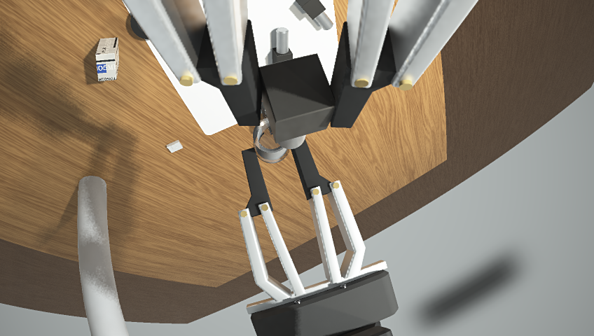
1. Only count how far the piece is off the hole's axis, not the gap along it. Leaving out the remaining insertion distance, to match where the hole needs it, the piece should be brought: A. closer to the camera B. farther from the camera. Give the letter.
B
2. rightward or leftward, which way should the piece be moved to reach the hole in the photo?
leftward
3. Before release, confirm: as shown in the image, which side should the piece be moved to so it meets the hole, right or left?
Left
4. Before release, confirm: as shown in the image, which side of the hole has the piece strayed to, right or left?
Right
